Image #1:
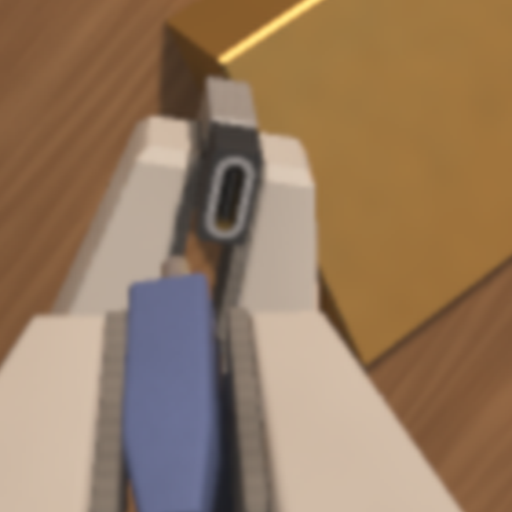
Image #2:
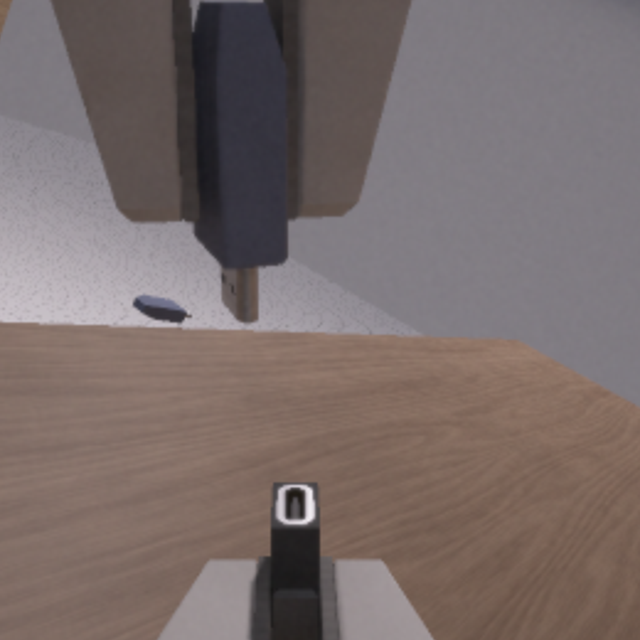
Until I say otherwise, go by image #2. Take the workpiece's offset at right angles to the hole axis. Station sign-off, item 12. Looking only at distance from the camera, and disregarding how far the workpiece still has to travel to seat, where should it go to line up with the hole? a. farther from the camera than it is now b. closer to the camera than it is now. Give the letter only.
b
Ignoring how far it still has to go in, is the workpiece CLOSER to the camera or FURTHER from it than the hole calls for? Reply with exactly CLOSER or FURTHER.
FURTHER
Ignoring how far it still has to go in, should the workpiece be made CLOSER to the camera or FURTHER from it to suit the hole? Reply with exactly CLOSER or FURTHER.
CLOSER
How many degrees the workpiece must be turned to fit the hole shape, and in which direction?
20° clockwise
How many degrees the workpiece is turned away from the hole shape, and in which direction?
20° counterclockwise
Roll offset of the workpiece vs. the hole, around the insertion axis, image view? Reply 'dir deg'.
ccw 20
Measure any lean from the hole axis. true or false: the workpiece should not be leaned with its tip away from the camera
true
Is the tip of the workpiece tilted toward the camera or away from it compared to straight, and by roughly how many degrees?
Away from the camera, 6°
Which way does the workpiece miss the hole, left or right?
left
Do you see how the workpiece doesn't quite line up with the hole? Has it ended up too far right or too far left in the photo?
It's ended up too far left.
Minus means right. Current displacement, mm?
6.1 mm
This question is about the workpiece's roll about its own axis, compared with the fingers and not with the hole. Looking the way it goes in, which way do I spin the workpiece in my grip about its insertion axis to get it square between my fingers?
Clockwise
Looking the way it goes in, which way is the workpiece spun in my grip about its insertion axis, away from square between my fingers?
Counterclockwise
